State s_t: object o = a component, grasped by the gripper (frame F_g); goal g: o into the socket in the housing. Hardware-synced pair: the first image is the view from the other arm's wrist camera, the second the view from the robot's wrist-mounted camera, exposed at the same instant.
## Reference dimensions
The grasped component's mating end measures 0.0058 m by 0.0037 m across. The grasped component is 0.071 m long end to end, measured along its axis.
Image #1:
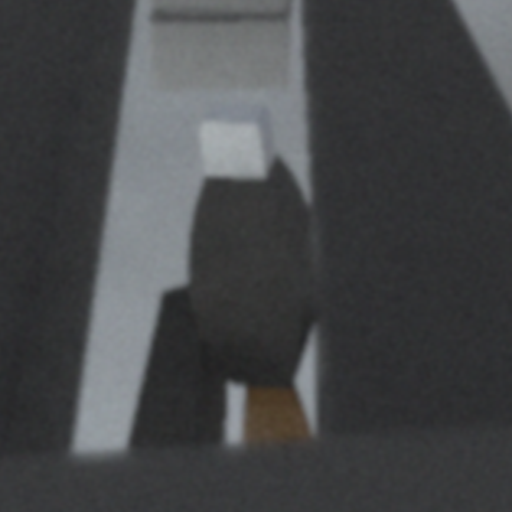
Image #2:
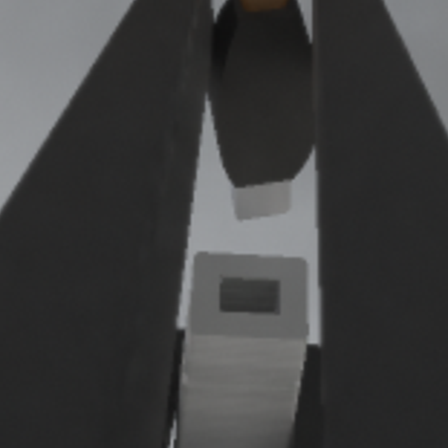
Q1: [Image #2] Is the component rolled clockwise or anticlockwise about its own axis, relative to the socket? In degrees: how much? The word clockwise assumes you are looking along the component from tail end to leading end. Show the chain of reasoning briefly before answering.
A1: Across its leading end, its midline runs from (236, 209) to (283, 201)
Matched to the socket, that would run from (236, 205) to (283, 205)
So it's rolled about 11° anticlockwise
=> anticlockwise, 11 degrees

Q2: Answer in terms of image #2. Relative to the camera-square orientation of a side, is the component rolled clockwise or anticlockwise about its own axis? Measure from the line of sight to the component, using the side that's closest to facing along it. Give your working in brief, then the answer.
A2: Across its leading end, its midline runs from (236, 209) to (283, 201)
Square to the camera, that would run from (236, 205) to (283, 205)
So it's rolled about 11° anticlockwise
=> anticlockwise

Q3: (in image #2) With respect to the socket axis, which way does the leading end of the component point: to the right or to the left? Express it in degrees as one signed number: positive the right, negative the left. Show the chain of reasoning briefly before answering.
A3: Leading end at (259, 205)
20 mm back along its center line: (263, 56)
If it were straight, that would be at (280, 57)
The difference has a component of 17.1 px to the left
At about 10.03 px/mm, that's 17.1 / 10.03 = 1.7 mm
Its tail end leans asin(1.7 / 20) = 5° that way, so its leading end points to the right
=> 5

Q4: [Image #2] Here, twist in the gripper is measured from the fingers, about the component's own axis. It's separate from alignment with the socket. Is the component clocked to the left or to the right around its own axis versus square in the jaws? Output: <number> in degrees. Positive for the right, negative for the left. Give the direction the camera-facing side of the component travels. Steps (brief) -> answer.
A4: Across its leading end, its midline runs from (236, 209) to (283, 201)
Square in the fingers, that would run from (236, 205) to (283, 205)
So it's rolled about 11° to the right
=> 11

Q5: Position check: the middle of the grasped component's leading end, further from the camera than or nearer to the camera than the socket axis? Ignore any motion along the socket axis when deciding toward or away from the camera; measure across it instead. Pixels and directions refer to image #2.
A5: further
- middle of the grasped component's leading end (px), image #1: (234, 113)
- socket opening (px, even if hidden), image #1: (227, 60)
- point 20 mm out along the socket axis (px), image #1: (236, 265)
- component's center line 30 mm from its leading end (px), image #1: (272, 403)
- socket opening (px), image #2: (249, 294)
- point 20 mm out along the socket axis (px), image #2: (270, 150)
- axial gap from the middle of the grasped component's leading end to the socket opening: 7.8 mm
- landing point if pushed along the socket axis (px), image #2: (252, 258)
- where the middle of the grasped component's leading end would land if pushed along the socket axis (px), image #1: (231, 34)

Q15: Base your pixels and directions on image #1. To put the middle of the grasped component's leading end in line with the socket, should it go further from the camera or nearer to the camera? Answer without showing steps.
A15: nearer

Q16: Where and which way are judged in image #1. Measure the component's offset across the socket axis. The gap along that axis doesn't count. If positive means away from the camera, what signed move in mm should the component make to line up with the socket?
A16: -4.6 mm

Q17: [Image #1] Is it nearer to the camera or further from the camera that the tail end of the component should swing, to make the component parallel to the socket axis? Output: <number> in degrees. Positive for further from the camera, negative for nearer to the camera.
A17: 0

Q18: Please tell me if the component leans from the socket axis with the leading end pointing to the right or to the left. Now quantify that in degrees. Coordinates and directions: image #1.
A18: left, 5 degrees

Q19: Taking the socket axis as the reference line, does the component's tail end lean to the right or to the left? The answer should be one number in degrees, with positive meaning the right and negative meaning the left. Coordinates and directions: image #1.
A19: 5
